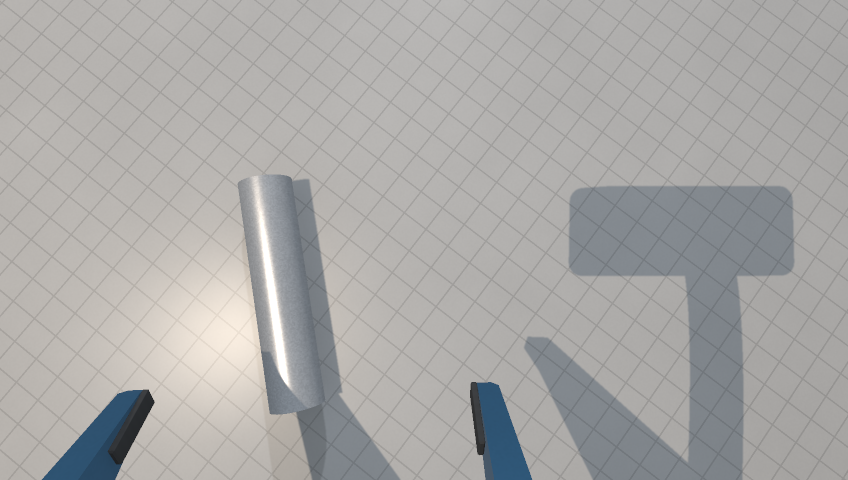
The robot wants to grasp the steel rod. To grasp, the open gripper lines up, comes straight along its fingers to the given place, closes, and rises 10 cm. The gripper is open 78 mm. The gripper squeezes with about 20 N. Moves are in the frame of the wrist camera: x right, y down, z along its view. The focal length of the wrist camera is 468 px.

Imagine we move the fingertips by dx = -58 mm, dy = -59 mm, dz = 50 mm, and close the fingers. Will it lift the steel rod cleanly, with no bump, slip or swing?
No
